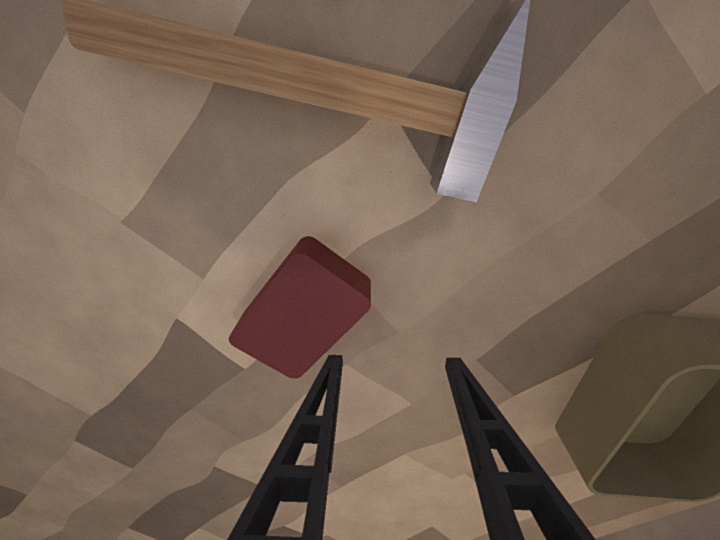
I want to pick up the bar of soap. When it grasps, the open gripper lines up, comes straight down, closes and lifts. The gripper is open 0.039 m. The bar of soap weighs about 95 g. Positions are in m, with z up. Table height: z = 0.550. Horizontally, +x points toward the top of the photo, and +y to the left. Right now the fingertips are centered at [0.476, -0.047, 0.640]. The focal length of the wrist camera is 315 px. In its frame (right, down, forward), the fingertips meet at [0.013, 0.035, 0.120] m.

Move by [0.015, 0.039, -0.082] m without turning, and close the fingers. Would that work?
No.

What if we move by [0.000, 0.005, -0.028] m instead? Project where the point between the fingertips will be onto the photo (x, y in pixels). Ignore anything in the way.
[379, 316]

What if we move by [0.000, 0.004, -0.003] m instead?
[384, 355]

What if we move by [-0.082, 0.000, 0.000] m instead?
[385, 480]

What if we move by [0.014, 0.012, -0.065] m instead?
[365, 254]

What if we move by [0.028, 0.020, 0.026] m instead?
[329, 350]

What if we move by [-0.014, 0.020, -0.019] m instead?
[344, 352]

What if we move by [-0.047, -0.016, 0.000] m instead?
[424, 439]

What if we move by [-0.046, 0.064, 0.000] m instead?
[247, 431]
